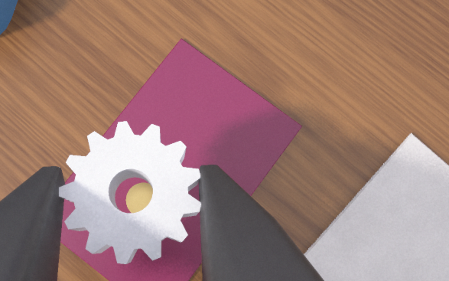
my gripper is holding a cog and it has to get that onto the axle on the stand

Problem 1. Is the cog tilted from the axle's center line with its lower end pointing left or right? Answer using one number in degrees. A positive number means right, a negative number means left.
0
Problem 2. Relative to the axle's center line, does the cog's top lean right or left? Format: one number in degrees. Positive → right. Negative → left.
0
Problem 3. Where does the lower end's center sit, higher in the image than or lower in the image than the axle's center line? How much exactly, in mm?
higher, 1 mm
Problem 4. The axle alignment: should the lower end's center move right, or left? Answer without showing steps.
right
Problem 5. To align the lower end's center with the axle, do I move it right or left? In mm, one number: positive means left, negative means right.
-2
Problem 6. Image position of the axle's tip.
(143, 199)
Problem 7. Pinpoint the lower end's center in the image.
(134, 197)
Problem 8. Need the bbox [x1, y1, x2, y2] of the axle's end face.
[125, 182, 160, 217]
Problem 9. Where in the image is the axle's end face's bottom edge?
(143, 217)
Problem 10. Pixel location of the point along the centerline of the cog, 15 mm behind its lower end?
(131, 191)
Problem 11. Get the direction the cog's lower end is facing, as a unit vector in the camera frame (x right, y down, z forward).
[-0.01, 0.17, 0.98]
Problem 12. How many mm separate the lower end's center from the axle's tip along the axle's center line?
Can't tell exactly when looking along the axis: roughly 0 to 7 mm. A side view would help.
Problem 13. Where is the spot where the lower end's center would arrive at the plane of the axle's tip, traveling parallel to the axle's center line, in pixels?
(135, 197)
